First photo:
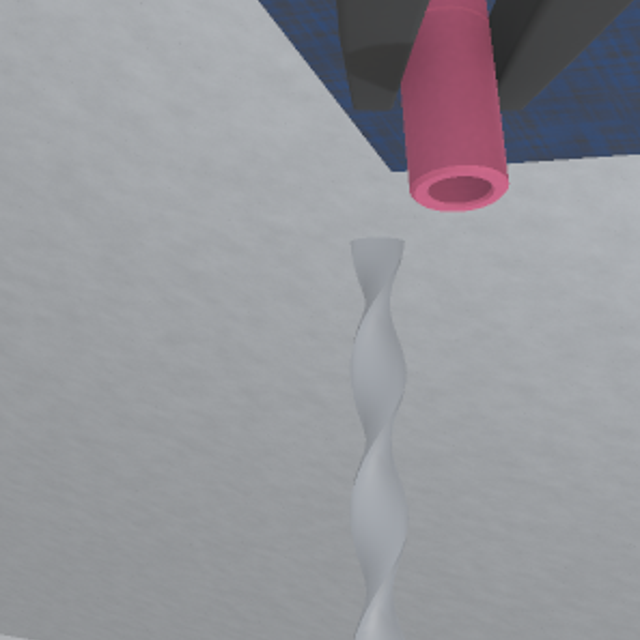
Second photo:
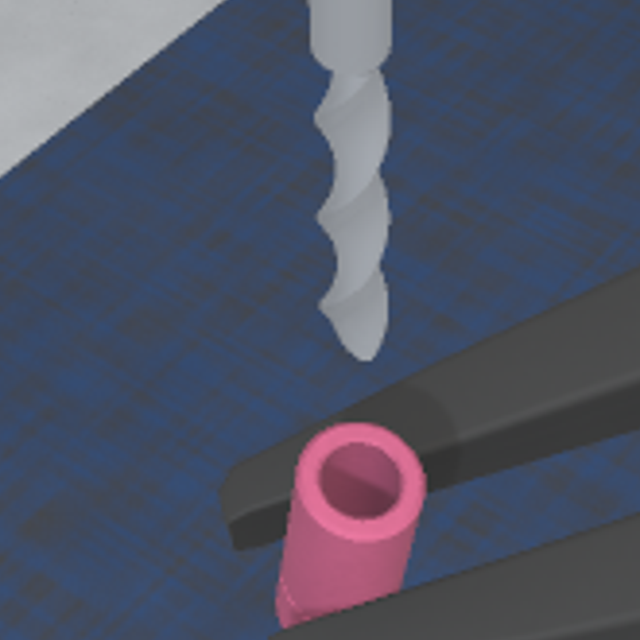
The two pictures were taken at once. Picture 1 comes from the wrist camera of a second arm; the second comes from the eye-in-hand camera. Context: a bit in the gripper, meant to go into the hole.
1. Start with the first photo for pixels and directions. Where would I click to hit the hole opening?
[459, 192]

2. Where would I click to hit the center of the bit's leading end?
[377, 241]

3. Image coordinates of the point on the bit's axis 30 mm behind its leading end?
[379, 601]

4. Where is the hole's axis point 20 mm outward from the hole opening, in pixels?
[481, 405]

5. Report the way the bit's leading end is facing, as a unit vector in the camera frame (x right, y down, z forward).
[0.05, -0.90, 0.44]

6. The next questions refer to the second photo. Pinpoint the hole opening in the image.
[361, 478]

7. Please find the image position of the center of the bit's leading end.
[354, 334]

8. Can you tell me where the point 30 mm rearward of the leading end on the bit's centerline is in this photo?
[351, 97]

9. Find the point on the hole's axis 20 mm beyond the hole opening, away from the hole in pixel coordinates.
[388, 347]

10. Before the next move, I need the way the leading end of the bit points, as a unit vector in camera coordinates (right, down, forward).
[0.14, 0.62, 0.77]

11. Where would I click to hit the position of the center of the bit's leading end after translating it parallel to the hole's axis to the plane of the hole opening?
[347, 371]

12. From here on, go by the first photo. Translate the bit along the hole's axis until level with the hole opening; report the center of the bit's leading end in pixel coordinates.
[373, 182]

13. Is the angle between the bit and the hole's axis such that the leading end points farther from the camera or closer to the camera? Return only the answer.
closer

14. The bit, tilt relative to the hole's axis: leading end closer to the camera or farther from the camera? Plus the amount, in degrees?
closer, 4°

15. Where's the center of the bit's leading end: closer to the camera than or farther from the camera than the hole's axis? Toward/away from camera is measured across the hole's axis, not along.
closer

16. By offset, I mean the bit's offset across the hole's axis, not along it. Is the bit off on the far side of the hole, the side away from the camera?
No

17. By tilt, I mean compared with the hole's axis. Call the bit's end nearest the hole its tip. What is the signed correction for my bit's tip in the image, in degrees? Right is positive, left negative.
-4°

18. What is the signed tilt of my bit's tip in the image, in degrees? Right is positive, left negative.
4°
